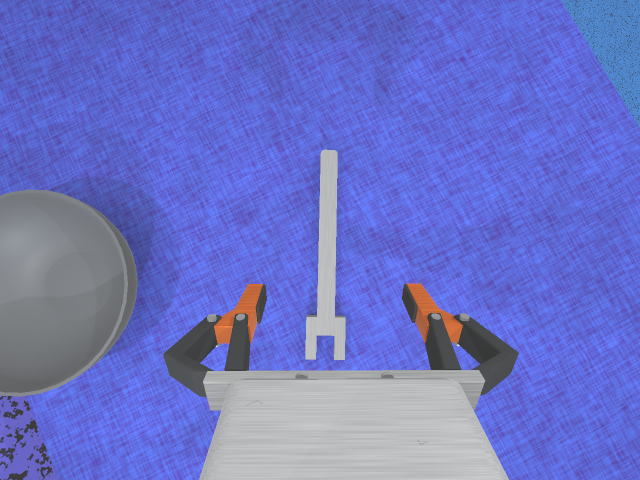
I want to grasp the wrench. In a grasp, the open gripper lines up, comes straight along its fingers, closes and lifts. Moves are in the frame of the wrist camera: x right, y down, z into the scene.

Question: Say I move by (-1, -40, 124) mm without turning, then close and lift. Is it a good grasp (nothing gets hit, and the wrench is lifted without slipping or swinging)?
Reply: Yes

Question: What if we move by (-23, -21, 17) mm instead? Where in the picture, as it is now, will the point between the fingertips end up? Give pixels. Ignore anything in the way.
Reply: (300, 257)

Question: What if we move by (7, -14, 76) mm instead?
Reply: (337, 261)

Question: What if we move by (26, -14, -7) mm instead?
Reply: (376, 271)

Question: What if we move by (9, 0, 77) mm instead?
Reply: (340, 276)
